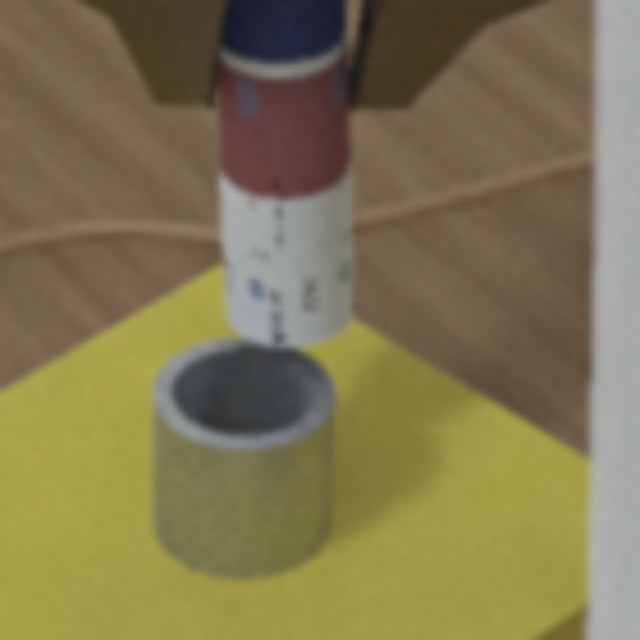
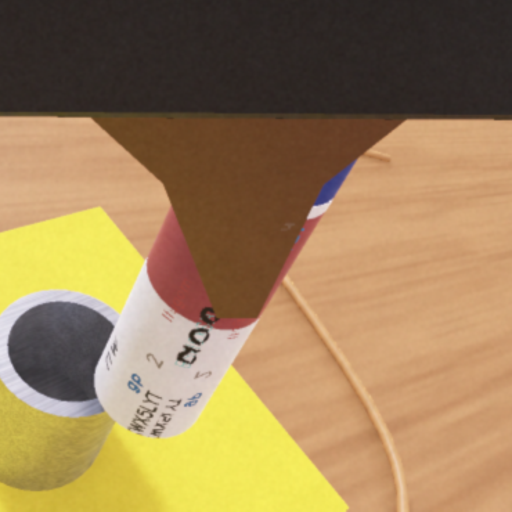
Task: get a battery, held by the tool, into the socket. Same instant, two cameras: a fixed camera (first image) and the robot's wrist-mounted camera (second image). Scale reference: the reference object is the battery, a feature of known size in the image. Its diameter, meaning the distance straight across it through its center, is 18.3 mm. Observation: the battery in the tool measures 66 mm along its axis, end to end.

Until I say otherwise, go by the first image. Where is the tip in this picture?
(290, 310)
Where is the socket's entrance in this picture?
(243, 392)
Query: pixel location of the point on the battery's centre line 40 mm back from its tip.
(282, 75)
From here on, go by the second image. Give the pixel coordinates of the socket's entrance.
(69, 348)
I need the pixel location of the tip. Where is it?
(148, 388)
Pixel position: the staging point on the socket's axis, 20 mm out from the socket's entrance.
(102, 269)
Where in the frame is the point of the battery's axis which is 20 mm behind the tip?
(193, 306)
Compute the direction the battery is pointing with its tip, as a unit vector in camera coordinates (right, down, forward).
[-0.38, 0.76, 0.52]
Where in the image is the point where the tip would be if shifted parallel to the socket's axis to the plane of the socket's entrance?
(140, 403)
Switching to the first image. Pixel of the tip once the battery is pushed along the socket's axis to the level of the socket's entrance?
(289, 333)
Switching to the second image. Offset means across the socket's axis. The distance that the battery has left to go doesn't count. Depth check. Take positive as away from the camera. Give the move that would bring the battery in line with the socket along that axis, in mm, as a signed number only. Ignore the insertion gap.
+3.6
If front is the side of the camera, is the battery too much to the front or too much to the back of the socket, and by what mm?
Too much to the front, 3.6 mm.
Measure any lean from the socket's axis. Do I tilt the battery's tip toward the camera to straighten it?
No.
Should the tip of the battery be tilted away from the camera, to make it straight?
Yes
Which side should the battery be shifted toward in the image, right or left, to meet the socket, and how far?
Left, 14.7 mm
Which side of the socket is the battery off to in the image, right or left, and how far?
Right, 14.7 mm
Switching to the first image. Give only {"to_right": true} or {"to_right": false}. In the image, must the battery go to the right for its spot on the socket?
{"to_right": false}
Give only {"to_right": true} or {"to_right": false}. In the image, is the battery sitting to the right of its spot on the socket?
{"to_right": true}
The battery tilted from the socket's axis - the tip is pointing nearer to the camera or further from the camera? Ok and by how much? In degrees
Further, 0.1°
